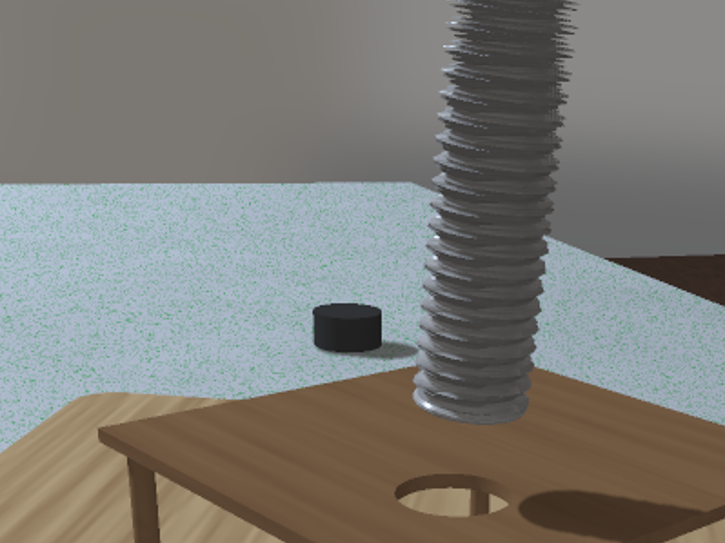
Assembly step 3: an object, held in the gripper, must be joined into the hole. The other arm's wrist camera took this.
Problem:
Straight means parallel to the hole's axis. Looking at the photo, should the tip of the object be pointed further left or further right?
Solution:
It should be pointed further right.
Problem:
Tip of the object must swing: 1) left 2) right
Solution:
2
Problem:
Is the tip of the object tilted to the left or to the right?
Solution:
The tip is tilted to the left.
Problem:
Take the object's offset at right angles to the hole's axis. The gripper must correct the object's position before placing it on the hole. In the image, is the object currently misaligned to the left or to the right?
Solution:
To the right
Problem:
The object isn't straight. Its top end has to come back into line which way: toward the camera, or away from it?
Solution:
away
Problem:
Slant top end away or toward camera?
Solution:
away
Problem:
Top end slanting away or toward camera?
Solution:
toward
